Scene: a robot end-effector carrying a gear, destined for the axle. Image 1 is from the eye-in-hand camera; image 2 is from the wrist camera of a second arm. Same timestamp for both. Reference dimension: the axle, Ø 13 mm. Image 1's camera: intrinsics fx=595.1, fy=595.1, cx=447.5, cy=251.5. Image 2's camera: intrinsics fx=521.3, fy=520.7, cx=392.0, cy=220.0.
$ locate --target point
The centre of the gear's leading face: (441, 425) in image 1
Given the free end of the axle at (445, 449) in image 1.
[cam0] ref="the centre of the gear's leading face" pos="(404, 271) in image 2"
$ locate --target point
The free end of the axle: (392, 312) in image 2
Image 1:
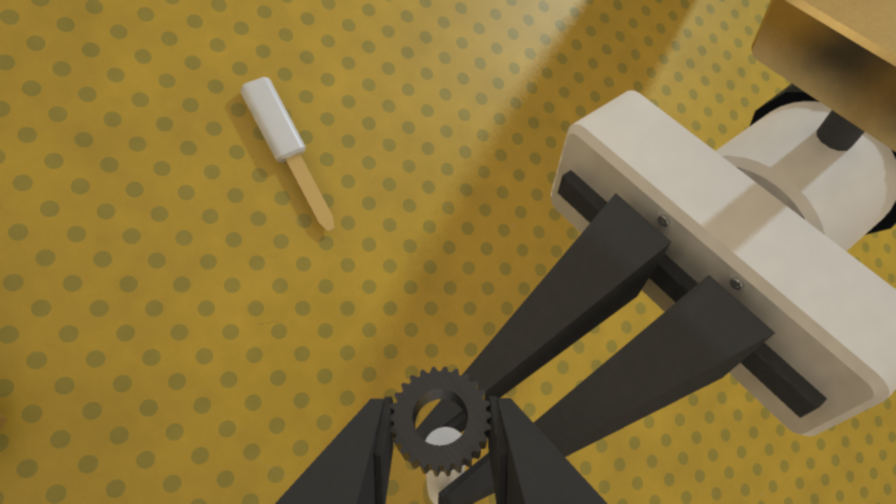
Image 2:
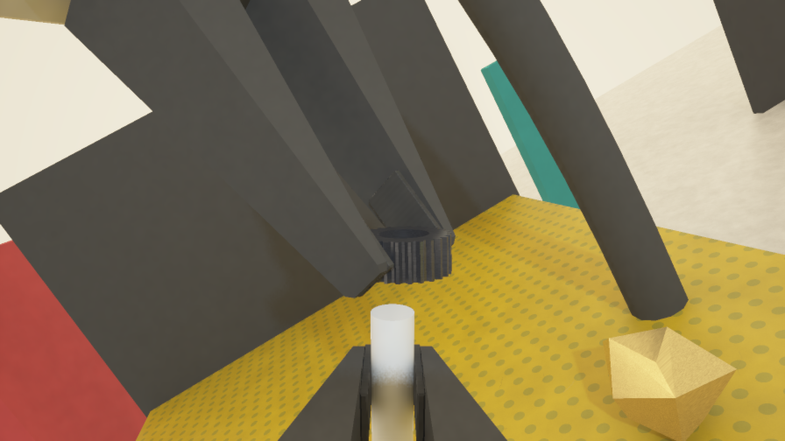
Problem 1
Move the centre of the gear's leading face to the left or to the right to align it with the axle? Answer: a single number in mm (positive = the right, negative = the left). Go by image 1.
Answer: 1
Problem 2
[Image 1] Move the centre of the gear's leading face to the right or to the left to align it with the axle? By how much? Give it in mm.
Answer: 1 mm right
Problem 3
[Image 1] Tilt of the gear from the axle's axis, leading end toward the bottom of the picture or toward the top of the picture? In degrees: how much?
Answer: 4° up
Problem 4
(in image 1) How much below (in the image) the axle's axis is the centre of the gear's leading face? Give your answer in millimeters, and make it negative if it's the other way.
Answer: -3
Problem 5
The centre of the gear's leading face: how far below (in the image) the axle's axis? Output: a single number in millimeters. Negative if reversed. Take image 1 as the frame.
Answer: -3
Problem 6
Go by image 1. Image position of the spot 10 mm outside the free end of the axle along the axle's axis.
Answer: (445, 440)
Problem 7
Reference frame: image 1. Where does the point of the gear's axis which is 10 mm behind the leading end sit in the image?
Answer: (440, 417)
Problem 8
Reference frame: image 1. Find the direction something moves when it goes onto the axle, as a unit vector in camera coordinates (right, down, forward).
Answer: [-0.01, 0.52, 0.85]
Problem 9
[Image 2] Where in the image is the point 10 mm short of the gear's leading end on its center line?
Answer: (403, 237)
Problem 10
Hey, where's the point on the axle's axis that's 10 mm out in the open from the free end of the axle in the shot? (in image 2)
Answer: (392, 280)
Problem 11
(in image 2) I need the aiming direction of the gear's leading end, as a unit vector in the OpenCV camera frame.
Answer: [0.03, 0.99, 0.15]
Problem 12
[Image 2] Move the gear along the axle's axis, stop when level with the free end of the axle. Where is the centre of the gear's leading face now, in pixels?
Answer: (404, 313)
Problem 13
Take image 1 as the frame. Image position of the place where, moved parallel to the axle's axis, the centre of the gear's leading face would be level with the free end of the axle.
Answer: (441, 437)
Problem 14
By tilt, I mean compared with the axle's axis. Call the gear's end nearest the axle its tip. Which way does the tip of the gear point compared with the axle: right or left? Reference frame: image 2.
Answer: Right
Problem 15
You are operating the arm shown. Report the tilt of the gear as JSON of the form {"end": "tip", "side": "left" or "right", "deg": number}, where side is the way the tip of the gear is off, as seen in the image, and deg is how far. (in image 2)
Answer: {"end": "tip", "side": "right", "deg": 2}
